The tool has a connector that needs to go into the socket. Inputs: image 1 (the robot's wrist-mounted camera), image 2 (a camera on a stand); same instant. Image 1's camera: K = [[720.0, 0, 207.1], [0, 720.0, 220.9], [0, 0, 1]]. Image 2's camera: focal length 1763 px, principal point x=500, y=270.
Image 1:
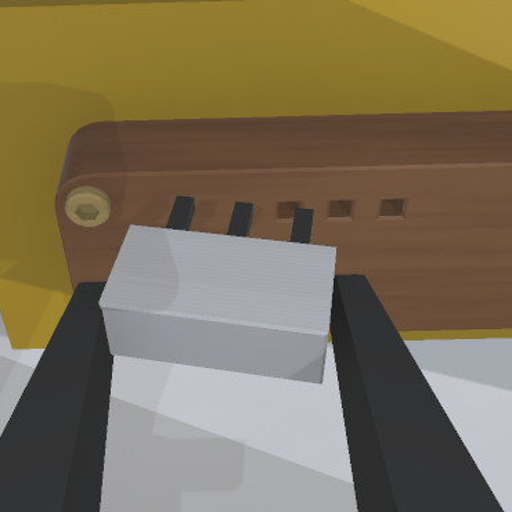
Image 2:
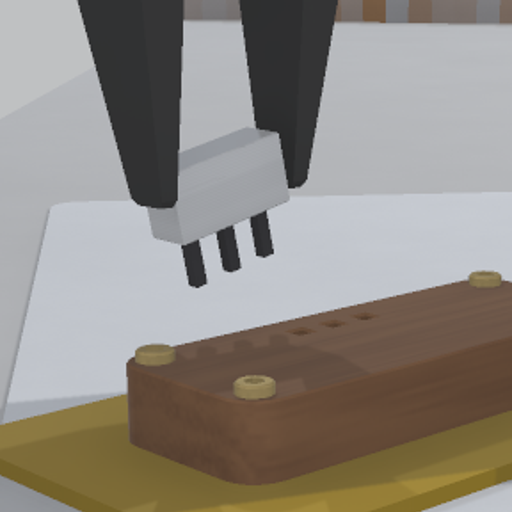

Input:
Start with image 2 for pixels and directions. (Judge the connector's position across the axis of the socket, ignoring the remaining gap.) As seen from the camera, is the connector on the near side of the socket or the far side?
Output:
near

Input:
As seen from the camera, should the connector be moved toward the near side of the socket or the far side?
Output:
far

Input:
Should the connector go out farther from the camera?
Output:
Yes

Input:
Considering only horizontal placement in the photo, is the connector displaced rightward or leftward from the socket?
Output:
It's displaced leftward.

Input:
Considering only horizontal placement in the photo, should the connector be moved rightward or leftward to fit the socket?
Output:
It should be moved rightward.

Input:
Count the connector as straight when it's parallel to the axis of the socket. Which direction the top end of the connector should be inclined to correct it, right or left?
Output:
It should be inclined to the right.

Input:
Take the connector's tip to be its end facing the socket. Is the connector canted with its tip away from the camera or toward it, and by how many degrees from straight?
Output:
Tip away from the camera, 7.7°
